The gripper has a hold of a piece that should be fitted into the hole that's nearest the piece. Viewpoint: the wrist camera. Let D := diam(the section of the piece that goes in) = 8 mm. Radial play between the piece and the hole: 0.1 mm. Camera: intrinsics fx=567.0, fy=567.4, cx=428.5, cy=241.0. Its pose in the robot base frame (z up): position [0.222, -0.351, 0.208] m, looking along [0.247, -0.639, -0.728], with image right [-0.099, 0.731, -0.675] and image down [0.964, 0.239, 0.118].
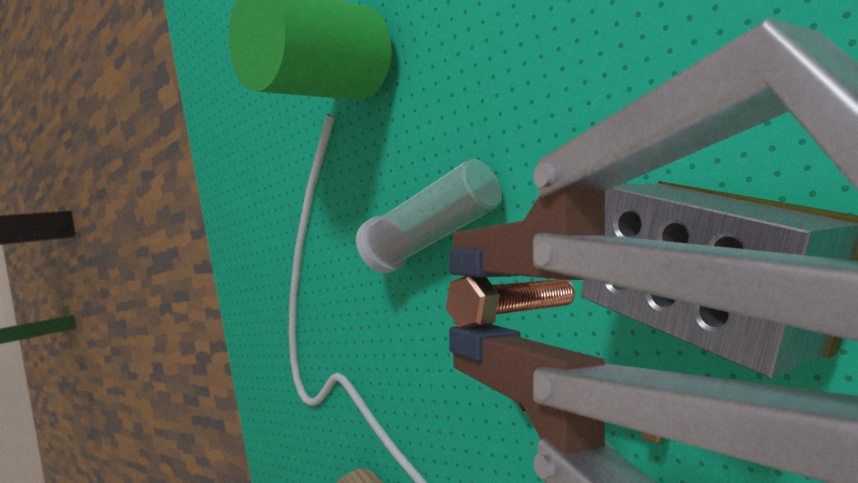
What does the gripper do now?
Swing the piece's rear end 2.4 degrees toward the bottom of the picture and 7.0 degrees to the far side, pivoting on its tip. Shift the piece 1.6 mm toward the top of the picture and 0.7 mm to the near side. Then guide it straight in.
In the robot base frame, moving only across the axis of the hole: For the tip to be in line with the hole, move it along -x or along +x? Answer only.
-x
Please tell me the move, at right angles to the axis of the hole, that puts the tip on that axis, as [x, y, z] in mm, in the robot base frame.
[-1.8, -0.1, 0.0]
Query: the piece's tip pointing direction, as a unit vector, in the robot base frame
[0.09, 0.12, -0.99]
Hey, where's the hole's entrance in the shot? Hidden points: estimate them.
x=617, y=278
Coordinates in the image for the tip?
x=564, y=292
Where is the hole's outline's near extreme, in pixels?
x=627, y=276
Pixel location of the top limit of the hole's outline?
x=614, y=265
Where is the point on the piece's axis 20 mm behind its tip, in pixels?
x=521, y=296
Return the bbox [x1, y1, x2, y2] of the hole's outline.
[606, 265, 628, 290]
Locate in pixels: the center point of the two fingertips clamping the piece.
x=469, y=299
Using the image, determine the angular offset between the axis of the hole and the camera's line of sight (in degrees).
36.9
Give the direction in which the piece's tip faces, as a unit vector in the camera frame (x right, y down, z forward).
[0.75, 0.00, 0.67]
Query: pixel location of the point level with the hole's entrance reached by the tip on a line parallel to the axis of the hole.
x=616, y=283
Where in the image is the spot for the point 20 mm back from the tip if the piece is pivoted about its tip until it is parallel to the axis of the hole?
x=515, y=300
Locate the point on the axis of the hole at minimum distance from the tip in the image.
x=565, y=286
